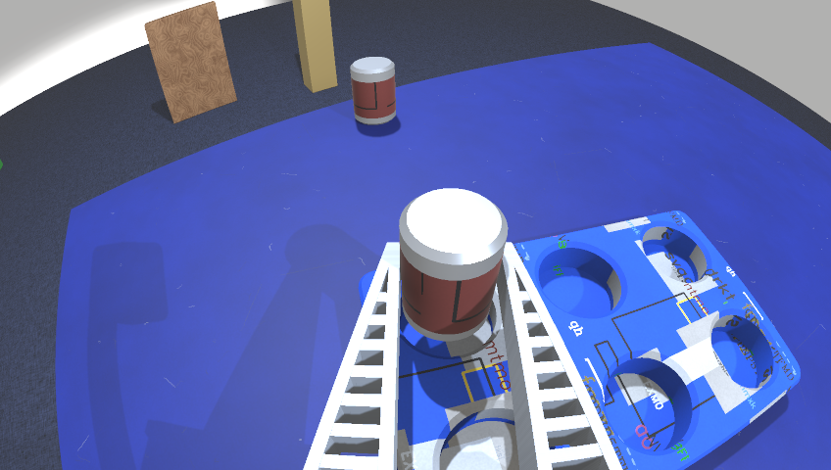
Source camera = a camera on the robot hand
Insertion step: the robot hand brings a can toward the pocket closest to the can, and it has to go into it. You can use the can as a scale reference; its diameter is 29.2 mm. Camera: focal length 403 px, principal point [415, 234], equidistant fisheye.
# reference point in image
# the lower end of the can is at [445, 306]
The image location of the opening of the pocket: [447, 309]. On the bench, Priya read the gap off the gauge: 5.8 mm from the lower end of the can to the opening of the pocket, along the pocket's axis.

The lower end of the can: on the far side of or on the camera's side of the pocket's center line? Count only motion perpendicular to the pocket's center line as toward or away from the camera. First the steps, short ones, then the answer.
Leading end at [445, 306], pocket at [447, 309]
Gap along the axis ≈ 5.8 mm
Pushed straight in, it lands at [444, 316]
Its miss has a component of 7.0 px towards the camera
Scale that way ≈ 2.34 px/mm
Offset = 7.0 / 2.34 = 3.0 mm
So: camera's side

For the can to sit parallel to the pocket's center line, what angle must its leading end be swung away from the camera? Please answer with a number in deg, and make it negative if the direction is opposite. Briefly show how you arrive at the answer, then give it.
If it were straight, the can would be seen about 35° from end-on
It's seen about 35° from end-on
Its tail end leans 35 - 35 = 0°
So: 0

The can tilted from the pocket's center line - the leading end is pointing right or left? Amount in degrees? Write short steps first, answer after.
Leading end at [445, 306]
30 mm back along its center line: [451, 245]
If it were straight, that would be at [451, 245]
The difference has a component of 0.4 px right
At about 3.54 px/mm, that's 0.4 / 3.54 = 0.1 mm
Its tail end leans asin(0.1 / 30) = 0° that way
So: 0°
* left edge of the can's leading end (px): [408, 303]
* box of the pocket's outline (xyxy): [396, 271, 497, 353]
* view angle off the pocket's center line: 35°
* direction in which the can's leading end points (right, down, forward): [0.00, 0.71, 0.71]
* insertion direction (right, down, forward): [0.00, 0.71, 0.71]
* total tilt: 0°
